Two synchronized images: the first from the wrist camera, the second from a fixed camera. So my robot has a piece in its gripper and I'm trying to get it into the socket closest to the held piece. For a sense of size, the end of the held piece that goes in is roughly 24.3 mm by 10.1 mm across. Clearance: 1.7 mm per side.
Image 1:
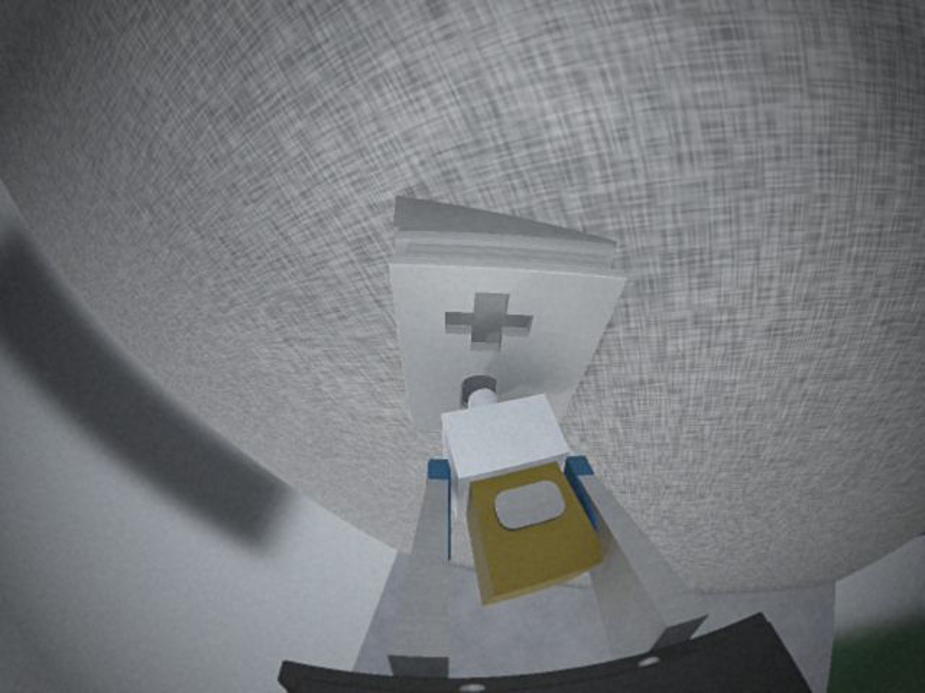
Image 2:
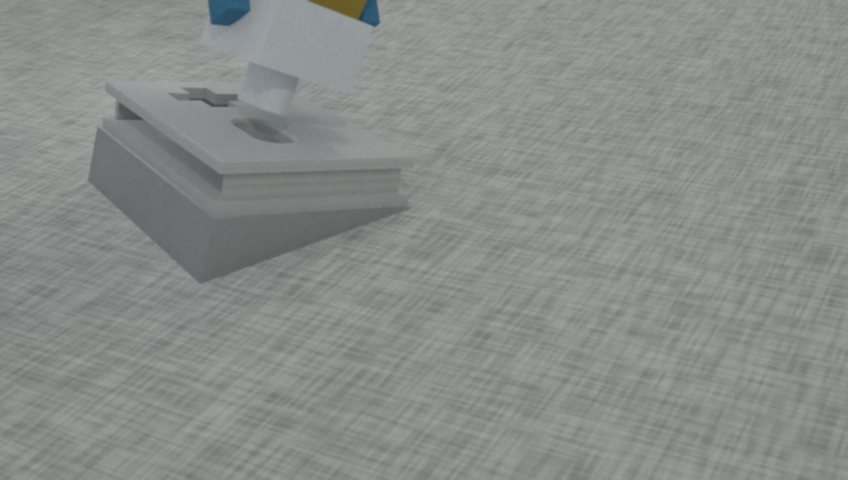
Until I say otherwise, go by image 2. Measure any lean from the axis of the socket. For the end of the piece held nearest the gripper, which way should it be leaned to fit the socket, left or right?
left
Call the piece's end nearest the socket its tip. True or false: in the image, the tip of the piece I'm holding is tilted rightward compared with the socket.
False
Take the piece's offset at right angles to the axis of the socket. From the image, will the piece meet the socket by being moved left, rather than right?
No
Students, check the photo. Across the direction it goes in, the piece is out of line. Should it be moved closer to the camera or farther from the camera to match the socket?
Closer
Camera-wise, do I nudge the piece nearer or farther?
nearer
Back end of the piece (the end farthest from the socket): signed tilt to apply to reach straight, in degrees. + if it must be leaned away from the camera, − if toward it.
-10°
